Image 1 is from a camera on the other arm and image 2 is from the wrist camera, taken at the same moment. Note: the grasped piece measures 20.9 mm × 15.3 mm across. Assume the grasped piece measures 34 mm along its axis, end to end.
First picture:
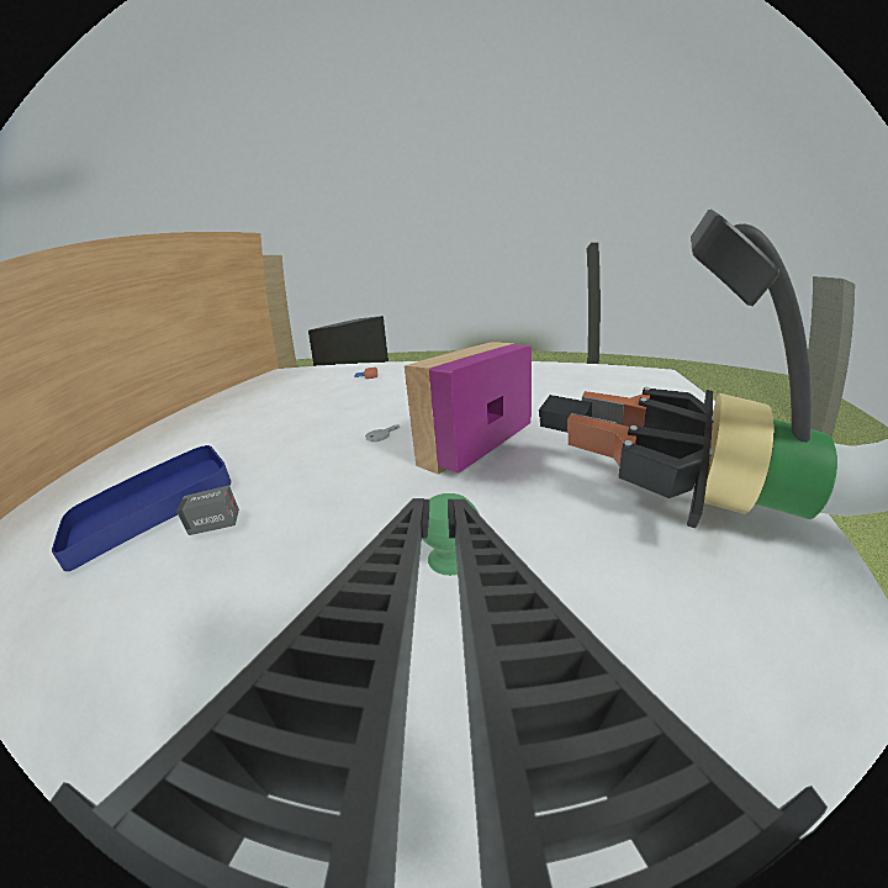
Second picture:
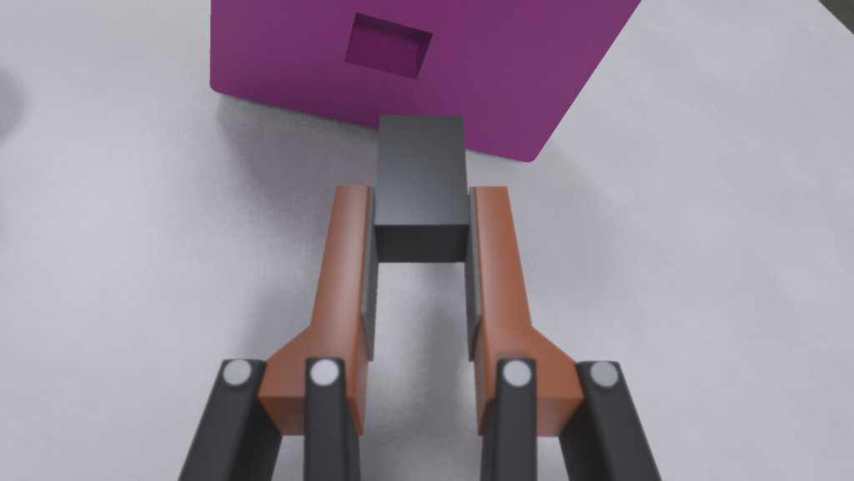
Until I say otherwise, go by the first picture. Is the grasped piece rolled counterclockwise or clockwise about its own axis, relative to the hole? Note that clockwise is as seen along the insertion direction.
Counterclockwise
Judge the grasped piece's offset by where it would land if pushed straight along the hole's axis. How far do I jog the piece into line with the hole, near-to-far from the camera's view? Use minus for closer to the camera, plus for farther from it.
-7.3 mm
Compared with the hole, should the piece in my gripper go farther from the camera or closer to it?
It should go closer to the camera.
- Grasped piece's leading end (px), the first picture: (545, 410)
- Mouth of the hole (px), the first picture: (495, 410)
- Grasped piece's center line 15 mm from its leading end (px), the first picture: (563, 414)
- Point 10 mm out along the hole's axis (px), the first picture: (506, 412)
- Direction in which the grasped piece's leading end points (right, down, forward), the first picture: [-0.76, -0.21, 0.61]
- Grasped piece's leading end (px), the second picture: (421, 137)
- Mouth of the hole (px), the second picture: (387, 47)
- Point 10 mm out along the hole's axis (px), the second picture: (386, 69)
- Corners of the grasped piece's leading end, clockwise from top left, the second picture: (379, 115), (463, 115), (459, 157), (382, 157)
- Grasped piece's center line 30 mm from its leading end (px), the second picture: (421, 230)
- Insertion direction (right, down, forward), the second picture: [0.00, -0.82, 0.57]
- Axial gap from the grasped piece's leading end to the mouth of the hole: 38.6 mm
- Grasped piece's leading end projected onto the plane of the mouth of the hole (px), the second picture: (421, 45)
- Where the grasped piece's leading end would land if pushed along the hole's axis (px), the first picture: (501, 402)
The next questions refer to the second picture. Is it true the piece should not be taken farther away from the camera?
No
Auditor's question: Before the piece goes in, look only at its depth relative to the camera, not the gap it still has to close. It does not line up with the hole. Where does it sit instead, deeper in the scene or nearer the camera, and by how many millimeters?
Nearer the camera, 1.5 mm
